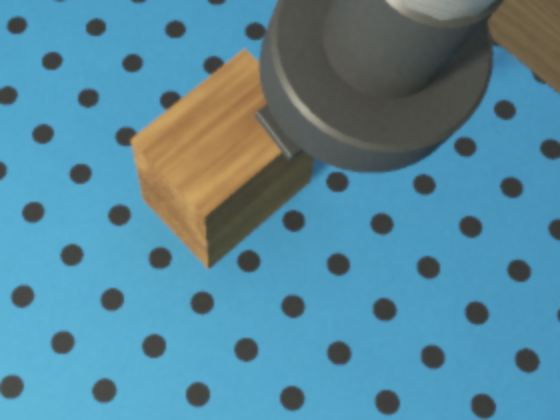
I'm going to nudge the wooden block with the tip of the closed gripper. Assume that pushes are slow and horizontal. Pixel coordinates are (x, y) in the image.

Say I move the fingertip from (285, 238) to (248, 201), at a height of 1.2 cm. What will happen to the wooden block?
It slides along with almost no turn.
